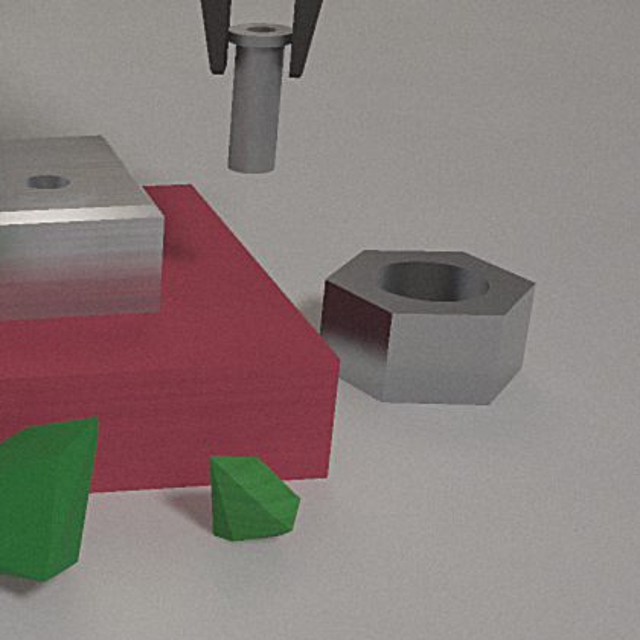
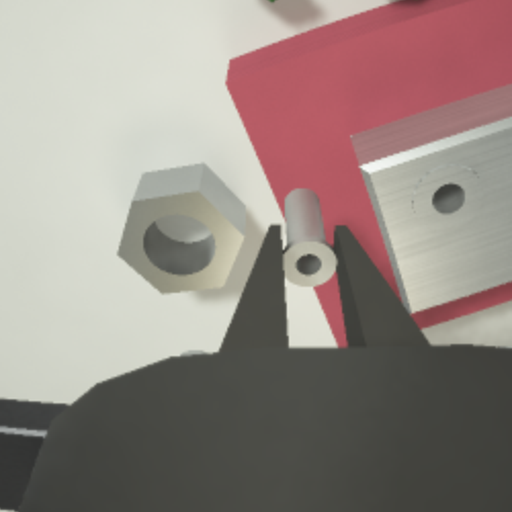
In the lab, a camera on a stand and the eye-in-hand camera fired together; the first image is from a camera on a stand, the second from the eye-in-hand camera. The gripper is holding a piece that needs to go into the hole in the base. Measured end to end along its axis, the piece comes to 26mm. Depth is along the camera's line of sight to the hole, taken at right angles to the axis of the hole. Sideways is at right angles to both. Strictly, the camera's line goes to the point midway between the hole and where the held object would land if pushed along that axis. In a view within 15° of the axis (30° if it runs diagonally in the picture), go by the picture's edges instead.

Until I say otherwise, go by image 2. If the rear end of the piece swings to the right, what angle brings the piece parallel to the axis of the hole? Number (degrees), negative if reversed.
0
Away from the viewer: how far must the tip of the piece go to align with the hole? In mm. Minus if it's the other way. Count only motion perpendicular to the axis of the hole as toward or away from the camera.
16.8
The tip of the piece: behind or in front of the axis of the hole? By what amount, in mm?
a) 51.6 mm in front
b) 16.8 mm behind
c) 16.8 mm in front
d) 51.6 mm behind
c
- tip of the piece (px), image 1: (251,167)
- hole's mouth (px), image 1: (46,182)
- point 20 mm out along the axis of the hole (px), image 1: (47,83)
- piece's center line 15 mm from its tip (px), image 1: (256,89)
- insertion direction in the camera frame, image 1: [0.02, 0.90, 0.44]
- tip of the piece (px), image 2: (302,203)
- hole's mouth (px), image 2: (448,199)
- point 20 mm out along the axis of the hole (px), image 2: (470,240)
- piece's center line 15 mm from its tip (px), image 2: (305,236)
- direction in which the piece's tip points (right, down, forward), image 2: [0.03, -0.54, 0.84]
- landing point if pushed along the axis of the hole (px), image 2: (300,191)
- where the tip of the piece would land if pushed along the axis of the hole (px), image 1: (248,197)
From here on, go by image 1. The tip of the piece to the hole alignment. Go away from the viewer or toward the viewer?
away
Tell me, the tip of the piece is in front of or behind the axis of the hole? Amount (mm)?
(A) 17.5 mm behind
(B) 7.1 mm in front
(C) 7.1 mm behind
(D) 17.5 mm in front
B
